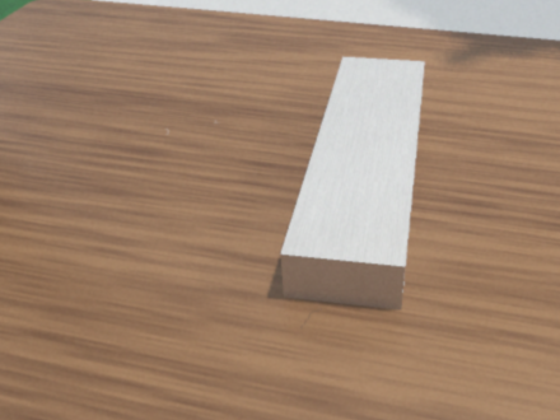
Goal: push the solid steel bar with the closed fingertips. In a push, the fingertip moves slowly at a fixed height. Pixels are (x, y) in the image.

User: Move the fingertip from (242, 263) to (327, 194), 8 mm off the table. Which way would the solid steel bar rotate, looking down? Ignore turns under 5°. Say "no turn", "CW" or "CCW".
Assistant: CCW
